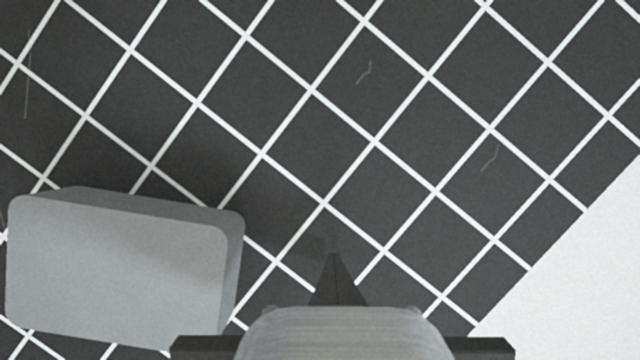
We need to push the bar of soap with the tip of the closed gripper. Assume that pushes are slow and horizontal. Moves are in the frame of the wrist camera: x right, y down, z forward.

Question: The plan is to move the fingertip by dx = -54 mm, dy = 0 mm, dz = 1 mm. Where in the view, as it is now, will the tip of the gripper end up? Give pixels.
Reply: [218, 262]

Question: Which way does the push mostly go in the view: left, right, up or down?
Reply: left

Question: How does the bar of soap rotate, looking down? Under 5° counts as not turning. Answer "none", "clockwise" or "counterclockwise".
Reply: none

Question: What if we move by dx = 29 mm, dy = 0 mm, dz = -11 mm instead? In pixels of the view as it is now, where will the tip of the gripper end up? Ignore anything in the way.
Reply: [403, 270]
